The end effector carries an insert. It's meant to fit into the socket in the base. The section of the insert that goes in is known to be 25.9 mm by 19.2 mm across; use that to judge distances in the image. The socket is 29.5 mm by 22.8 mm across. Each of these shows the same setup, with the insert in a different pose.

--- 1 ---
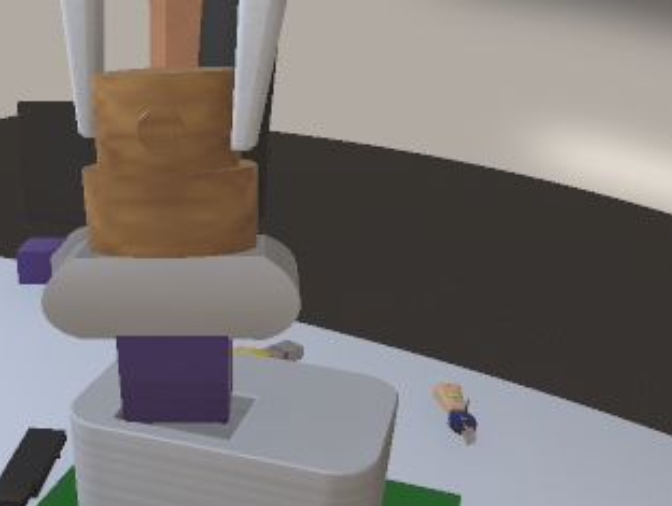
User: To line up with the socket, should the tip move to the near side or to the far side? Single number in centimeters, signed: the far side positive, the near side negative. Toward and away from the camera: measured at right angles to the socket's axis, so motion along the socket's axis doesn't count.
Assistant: 0.05
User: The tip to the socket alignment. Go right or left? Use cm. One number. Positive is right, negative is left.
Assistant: 0.20
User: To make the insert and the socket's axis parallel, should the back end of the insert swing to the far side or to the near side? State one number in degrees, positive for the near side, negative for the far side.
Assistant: 0
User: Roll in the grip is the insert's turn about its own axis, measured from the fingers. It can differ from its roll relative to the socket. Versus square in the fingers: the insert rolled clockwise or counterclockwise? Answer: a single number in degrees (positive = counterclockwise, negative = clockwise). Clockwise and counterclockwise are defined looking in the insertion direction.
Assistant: 15
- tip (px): [180, 405]
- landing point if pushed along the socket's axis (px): [180, 407]

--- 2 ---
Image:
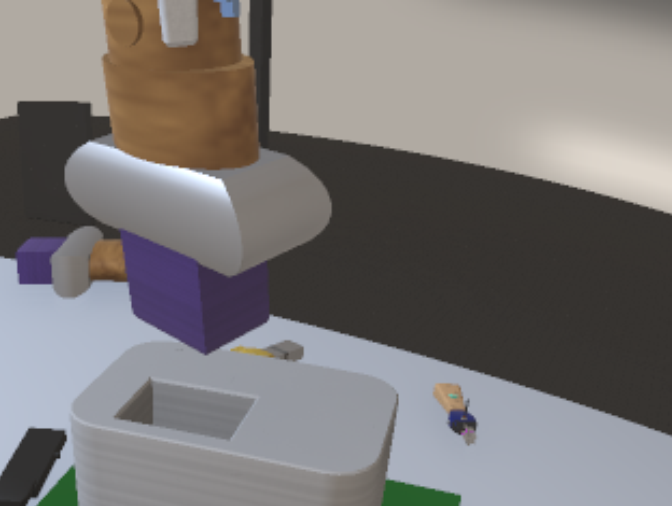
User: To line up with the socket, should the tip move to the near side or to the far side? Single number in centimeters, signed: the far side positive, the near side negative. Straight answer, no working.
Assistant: 0.72
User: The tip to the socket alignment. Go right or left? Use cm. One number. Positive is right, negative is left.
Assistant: -0.28
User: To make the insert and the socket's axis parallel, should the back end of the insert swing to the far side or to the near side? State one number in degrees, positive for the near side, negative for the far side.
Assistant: -8
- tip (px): [200, 319]
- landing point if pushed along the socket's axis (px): [199, 420]

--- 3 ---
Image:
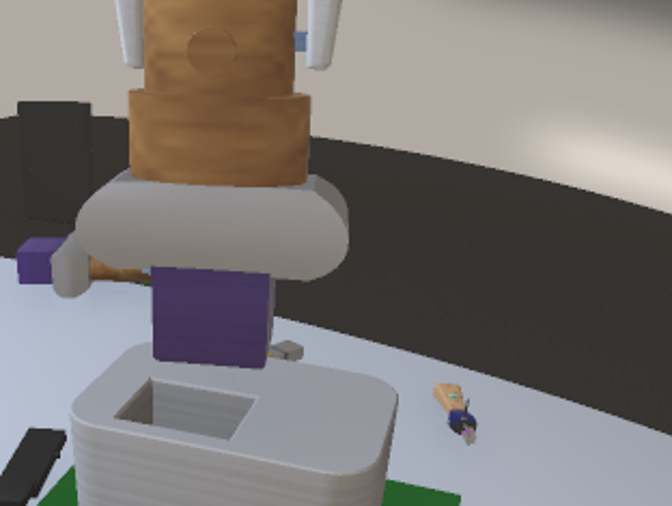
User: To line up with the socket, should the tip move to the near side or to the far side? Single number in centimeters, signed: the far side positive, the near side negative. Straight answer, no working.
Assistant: 0.36
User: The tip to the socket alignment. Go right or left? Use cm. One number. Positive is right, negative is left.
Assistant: -0.65
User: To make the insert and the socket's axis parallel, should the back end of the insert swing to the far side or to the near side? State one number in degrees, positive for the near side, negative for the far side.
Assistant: 0
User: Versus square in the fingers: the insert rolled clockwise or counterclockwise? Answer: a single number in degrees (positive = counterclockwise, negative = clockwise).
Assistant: 6
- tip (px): [214, 348]
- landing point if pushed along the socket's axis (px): [213, 413]

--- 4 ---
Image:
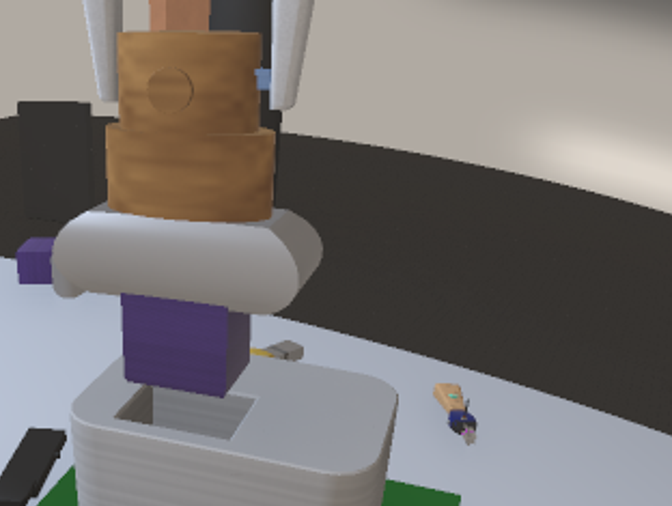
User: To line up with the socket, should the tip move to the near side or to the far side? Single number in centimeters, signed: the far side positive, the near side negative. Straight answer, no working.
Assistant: 0.00
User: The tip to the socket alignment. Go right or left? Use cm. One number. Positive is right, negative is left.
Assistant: 0.00
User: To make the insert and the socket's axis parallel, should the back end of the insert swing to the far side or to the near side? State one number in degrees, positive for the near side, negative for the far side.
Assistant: 0
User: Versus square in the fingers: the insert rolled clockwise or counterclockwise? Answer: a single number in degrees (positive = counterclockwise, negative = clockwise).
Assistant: 0
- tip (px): [188, 373]
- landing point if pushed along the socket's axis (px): [188, 406]

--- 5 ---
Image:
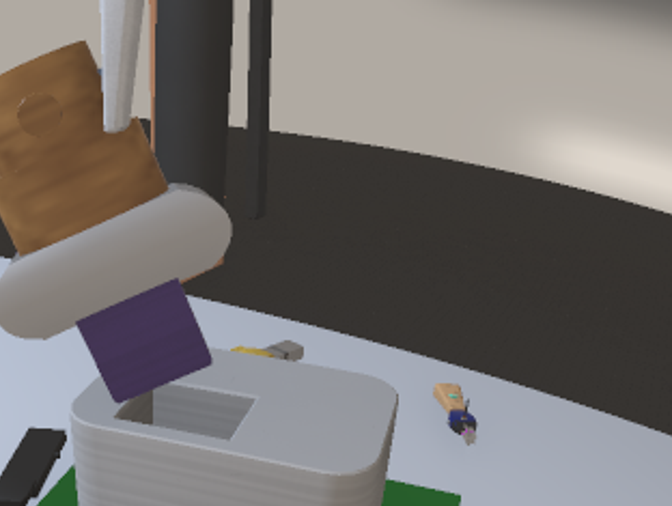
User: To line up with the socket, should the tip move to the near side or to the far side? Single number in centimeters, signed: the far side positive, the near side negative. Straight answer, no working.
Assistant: -0.34
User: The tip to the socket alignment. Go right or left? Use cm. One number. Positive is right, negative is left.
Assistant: 0.64
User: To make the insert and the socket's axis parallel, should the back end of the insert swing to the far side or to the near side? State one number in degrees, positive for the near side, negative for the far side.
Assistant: 6
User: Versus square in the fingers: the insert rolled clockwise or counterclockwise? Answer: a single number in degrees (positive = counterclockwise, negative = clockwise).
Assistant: 28
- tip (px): [162, 372]
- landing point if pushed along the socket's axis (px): [163, 400]

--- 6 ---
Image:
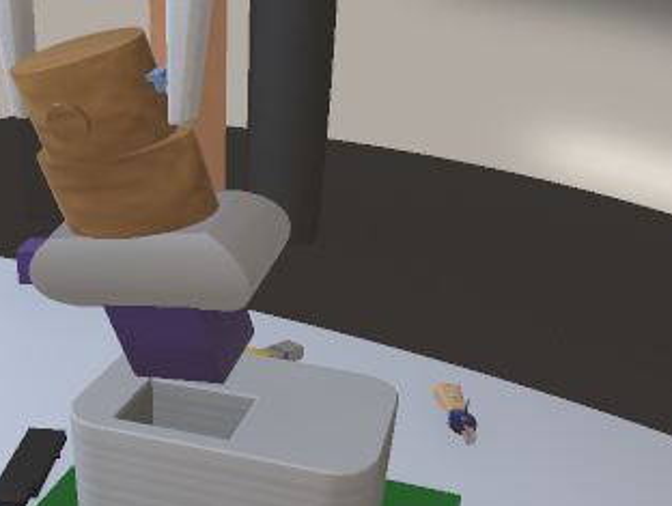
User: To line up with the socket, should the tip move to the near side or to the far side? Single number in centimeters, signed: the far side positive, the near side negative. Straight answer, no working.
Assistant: -0.47
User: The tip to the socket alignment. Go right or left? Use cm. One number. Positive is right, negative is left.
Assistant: -0.18
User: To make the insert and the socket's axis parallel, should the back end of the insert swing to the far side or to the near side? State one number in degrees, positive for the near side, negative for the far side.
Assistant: -12
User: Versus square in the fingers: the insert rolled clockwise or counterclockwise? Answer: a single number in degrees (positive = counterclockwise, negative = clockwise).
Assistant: 2
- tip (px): [195, 356]
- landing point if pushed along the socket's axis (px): [195, 397]
